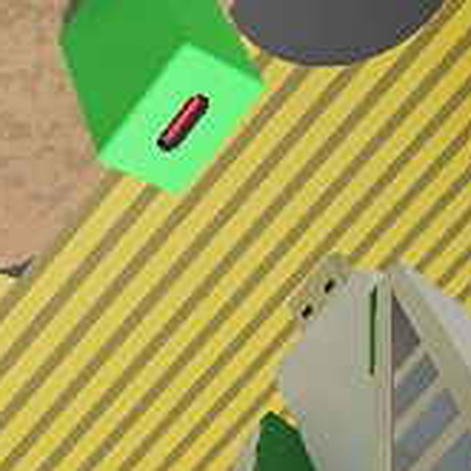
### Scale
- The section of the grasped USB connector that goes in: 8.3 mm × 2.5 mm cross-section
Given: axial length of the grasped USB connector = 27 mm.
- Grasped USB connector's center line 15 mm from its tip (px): (371, 385)
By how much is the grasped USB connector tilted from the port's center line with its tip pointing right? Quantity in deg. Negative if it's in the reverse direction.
-1
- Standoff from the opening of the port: 31.9 mm
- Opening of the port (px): (183, 123)
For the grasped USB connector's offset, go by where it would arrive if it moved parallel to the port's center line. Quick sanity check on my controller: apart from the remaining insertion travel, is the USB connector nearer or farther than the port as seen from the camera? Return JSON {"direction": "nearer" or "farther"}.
{"direction": "farther"}
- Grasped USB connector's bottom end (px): (315, 280)
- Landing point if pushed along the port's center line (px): (230, 114)
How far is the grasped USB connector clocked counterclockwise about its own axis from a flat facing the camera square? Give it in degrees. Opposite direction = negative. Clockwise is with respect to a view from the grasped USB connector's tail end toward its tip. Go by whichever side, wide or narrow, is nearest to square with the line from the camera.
30
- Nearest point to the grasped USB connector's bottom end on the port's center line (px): (260, 294)
